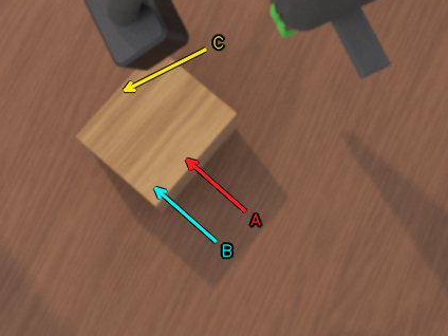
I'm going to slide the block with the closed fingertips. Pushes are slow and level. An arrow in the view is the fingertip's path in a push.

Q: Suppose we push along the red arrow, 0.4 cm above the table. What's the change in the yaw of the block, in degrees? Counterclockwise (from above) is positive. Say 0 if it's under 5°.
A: 0
